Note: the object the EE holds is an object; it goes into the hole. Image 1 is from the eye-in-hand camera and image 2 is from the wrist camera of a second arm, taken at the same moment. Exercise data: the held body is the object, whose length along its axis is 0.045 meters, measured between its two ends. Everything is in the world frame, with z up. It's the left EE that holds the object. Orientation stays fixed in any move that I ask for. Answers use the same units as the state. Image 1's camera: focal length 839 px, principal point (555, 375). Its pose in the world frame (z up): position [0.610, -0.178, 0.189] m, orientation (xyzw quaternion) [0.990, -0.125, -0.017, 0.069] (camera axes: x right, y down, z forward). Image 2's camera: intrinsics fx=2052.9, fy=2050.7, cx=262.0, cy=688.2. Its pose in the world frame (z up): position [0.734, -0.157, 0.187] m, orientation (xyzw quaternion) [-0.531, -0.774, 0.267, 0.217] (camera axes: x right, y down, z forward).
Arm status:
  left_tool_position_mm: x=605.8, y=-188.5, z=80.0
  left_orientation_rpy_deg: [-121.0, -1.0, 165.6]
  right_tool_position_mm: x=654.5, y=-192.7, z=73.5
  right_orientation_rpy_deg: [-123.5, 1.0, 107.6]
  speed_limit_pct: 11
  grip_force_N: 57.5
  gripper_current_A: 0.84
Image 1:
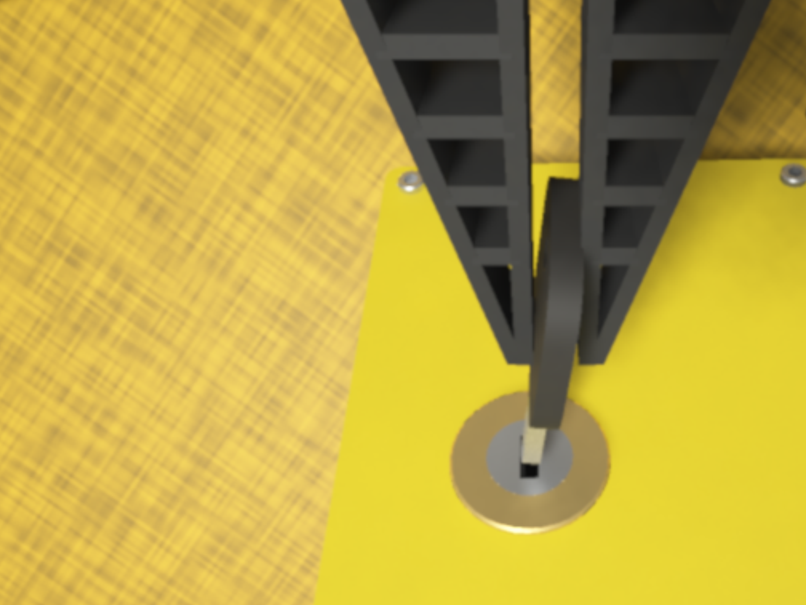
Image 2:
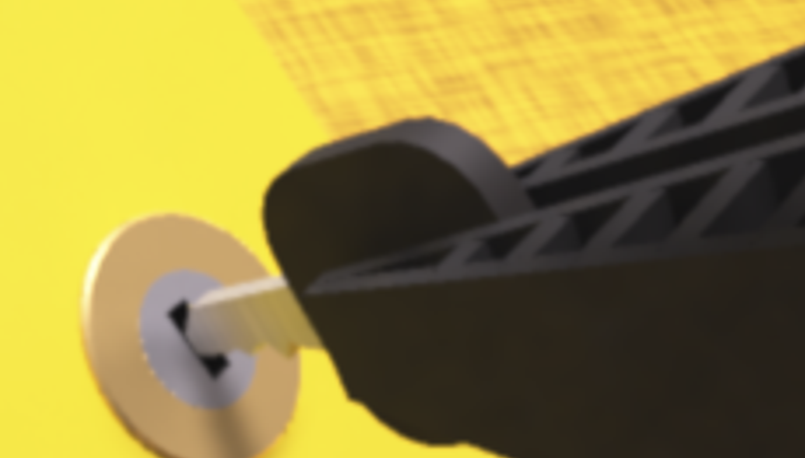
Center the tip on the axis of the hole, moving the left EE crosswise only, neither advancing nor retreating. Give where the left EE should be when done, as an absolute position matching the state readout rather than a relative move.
x=605.8, y=-188.4, z=79.9
